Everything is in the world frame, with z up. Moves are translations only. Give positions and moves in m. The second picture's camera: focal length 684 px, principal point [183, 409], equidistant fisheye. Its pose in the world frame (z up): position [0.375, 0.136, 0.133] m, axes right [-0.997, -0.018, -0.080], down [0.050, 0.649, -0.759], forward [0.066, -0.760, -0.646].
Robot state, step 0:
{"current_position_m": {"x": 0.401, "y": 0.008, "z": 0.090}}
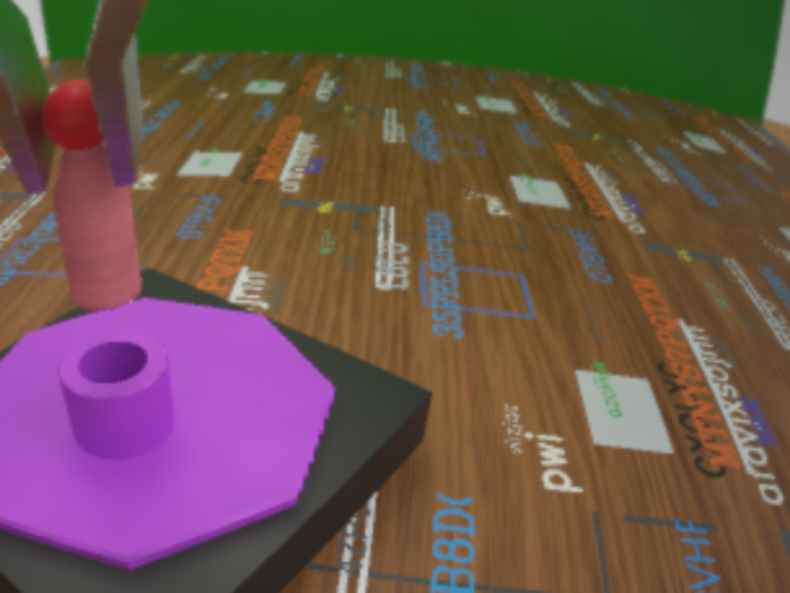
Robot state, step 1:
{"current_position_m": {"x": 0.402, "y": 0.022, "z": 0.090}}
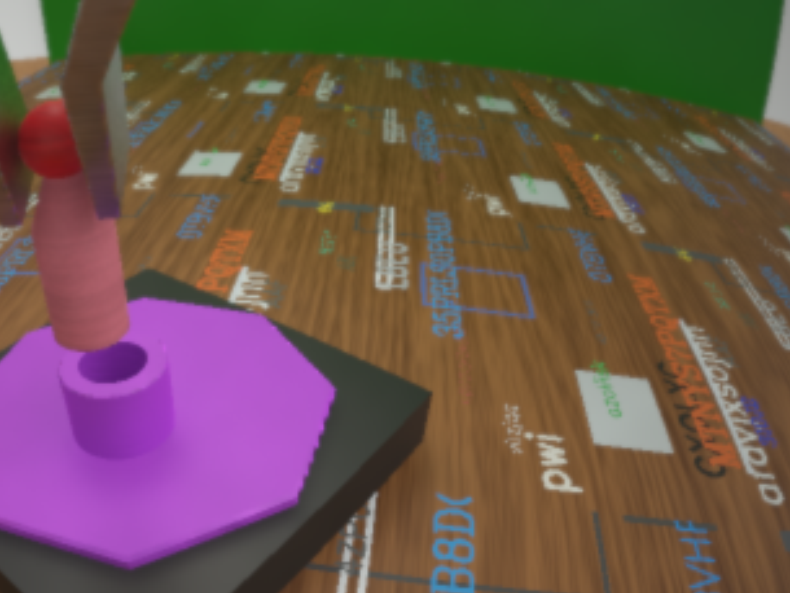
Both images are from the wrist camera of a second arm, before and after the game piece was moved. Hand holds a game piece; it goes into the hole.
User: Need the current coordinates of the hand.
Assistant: {"x": 0.402, "y": 0.022, "z": 0.090}

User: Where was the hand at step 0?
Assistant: {"x": 0.401, "y": 0.008, "z": 0.090}
